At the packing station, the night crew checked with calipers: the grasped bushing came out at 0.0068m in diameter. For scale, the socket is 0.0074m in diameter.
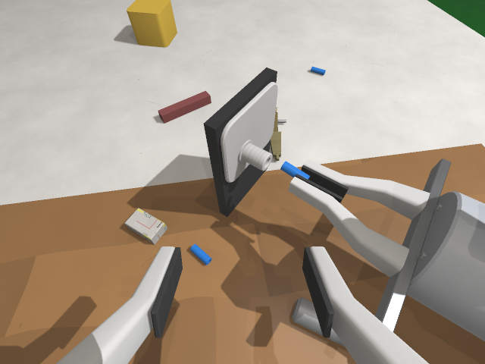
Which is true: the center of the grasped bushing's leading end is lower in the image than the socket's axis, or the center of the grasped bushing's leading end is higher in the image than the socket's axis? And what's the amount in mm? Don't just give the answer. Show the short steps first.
Tip at (283, 165), socket at (267, 162)
Gap along the axis ≈ 11.7 mm
Pushed straight in, it lands at (268, 157)
Its miss has a component of 4.8 px toward the top of the picture
Scale that way ≈ 1.44 px/mm
Offset = 4.8 / 1.44 = 3.3 mm
Answer: higher, 3.3 mm
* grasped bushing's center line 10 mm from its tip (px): (295, 173)
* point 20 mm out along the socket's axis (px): (292, 175)
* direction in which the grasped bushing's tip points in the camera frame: [-0.80, -0.55, 0.26]
